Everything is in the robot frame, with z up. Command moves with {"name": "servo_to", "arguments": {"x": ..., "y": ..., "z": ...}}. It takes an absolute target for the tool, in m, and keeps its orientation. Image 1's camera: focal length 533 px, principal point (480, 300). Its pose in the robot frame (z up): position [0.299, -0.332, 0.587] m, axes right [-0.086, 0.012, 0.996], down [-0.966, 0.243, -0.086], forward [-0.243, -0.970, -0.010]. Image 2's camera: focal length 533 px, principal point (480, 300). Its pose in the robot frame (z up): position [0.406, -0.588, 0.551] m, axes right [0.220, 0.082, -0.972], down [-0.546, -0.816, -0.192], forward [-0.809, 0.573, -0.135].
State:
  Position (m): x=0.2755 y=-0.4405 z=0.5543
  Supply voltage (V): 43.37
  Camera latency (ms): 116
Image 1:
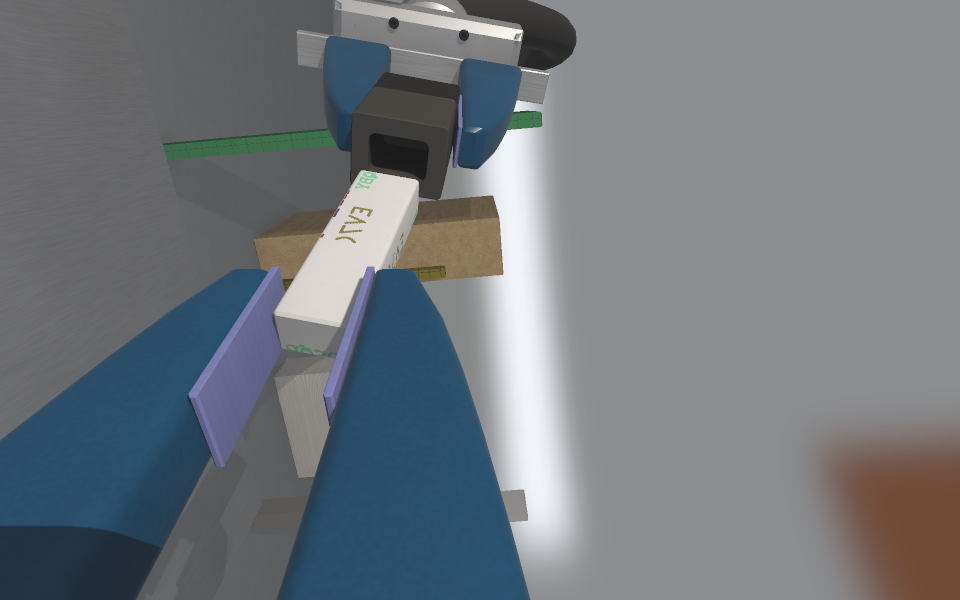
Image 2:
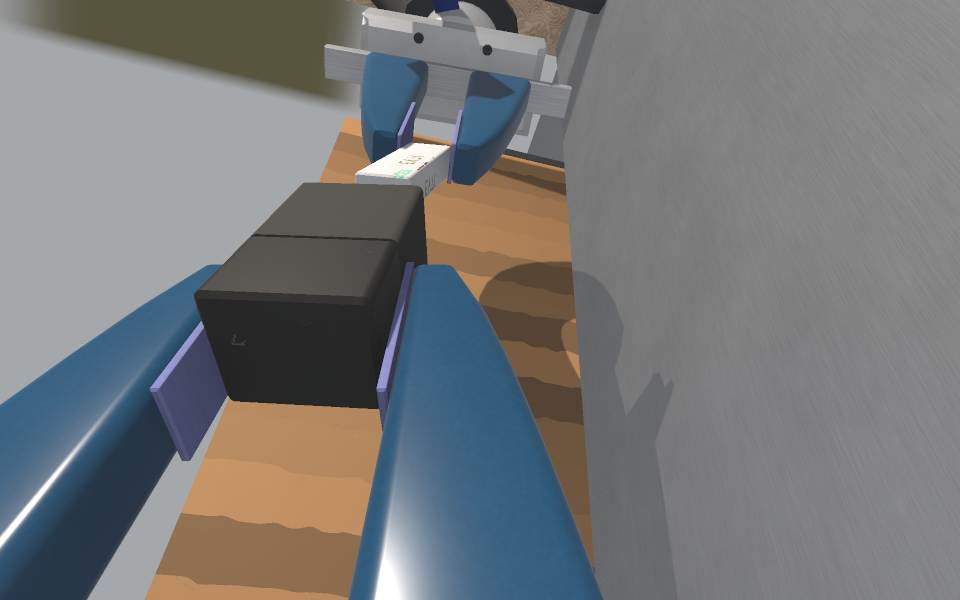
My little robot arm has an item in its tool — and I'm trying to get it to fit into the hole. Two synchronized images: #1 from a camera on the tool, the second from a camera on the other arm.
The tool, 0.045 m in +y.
{"name": "servo_to", "arguments": {"x": 0.2755, "y": -0.3955, "z": 0.5543}}
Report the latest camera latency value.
116 ms
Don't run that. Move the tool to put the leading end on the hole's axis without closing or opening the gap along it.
{"name": "servo_to", "arguments": {"x": 0.2760, "y": -0.4405, "z": 0.5527}}
